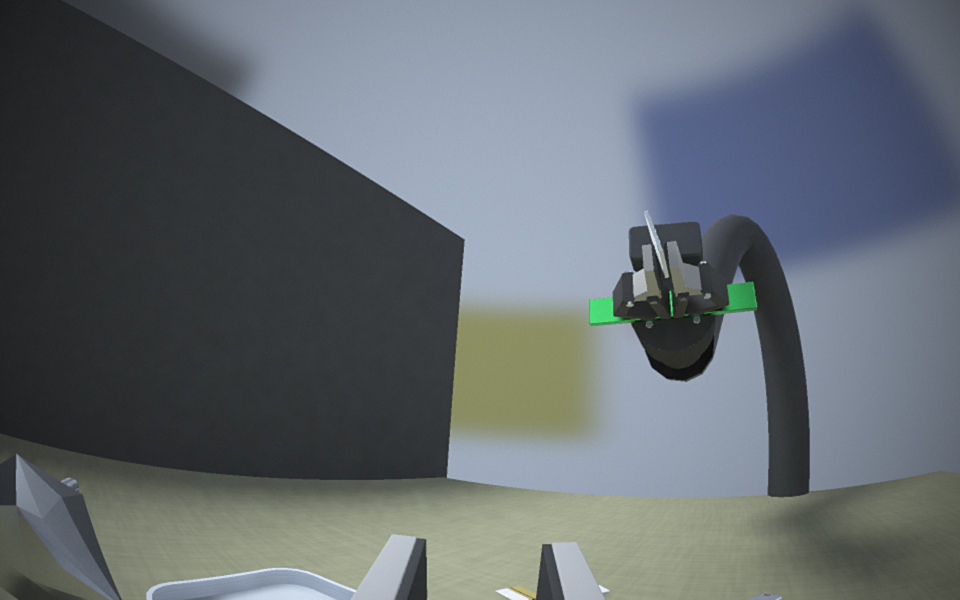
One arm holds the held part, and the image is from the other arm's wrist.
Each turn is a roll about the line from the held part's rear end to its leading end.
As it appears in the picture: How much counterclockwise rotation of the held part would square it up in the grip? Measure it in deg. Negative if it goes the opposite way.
-13
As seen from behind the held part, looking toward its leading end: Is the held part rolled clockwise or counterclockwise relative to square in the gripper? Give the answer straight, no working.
clockwise
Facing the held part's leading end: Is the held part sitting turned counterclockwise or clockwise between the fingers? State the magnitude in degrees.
13° counterclockwise
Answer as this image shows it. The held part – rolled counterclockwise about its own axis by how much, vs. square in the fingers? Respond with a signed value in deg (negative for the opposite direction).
13
